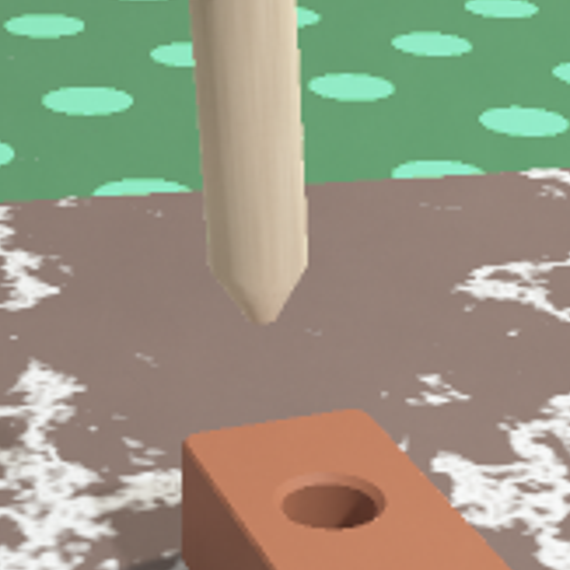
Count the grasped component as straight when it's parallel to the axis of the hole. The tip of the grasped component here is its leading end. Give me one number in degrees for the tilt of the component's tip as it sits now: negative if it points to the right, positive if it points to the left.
-4.3°

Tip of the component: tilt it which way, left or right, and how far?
4.3° to the left

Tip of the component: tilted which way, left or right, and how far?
4.3° to the right

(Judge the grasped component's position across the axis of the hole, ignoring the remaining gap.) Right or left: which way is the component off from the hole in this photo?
It's off to the left.

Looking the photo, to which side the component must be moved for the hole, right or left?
Right

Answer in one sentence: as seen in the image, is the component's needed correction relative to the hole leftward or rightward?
Its needed correction is rightward.
